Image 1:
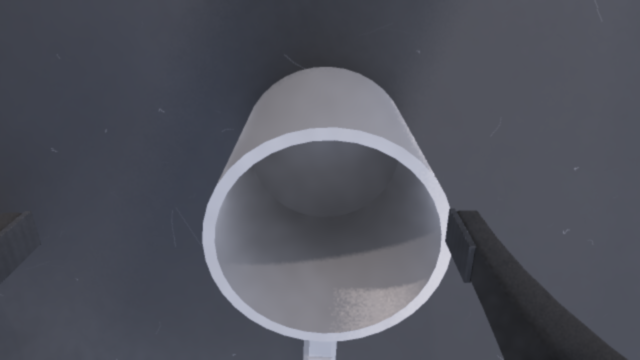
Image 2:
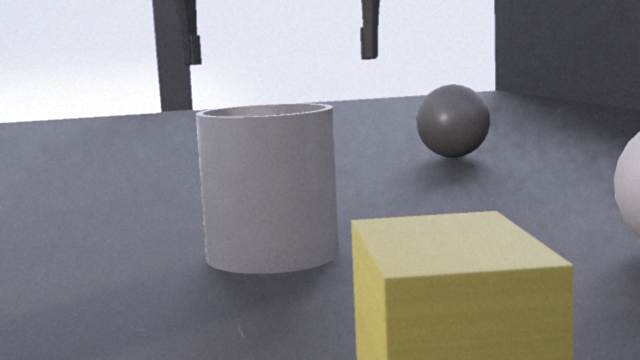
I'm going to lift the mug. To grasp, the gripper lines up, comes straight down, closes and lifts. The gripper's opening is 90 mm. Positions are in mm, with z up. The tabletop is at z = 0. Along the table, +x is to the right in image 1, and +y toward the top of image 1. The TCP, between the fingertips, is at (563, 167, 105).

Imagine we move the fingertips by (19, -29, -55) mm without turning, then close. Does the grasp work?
Yes

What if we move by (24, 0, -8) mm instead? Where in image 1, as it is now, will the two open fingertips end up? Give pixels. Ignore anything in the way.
(159, 209) and (541, 207)

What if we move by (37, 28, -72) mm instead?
(244, 44) and (511, 43)
